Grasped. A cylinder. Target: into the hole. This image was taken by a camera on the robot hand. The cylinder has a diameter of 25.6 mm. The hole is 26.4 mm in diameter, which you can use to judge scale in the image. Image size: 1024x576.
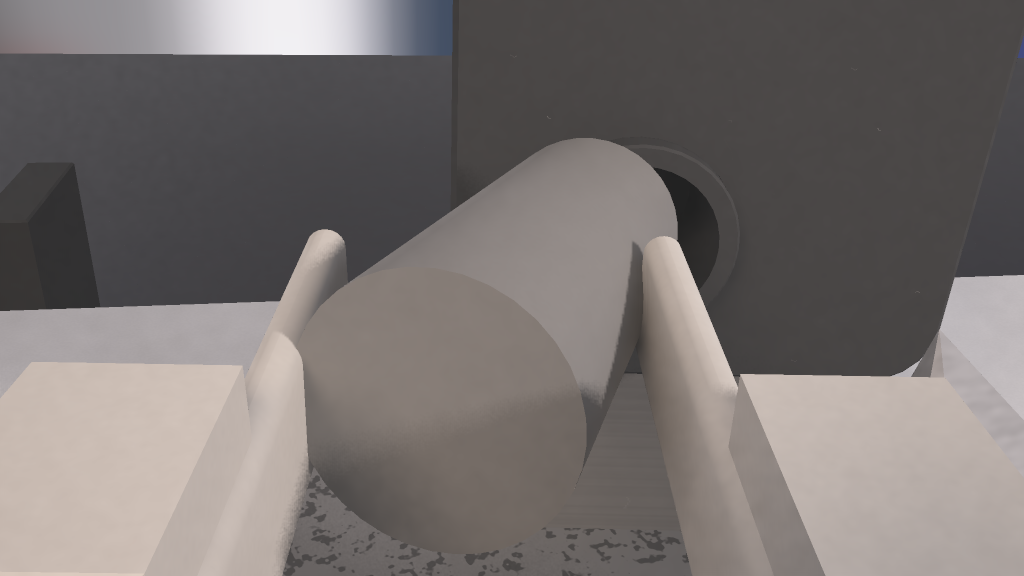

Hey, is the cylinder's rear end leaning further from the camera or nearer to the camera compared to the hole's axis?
nearer

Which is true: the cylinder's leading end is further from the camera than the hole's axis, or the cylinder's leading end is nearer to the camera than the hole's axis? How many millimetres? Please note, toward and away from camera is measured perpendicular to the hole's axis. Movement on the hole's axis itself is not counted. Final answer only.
nearer, 10.0 mm

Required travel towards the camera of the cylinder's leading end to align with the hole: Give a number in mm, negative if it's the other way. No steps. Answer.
-10.0

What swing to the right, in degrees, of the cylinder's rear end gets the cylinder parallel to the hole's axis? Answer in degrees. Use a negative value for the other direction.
+14

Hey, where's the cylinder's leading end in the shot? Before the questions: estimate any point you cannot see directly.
(586, 228)

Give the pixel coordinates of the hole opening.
(634, 246)

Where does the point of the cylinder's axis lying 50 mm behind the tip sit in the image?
(474, 365)

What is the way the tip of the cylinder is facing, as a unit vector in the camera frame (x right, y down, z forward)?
[0.28, -0.31, 0.91]

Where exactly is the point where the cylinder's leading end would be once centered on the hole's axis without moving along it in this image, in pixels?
(643, 278)

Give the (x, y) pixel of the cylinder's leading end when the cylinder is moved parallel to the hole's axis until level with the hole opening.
(580, 199)
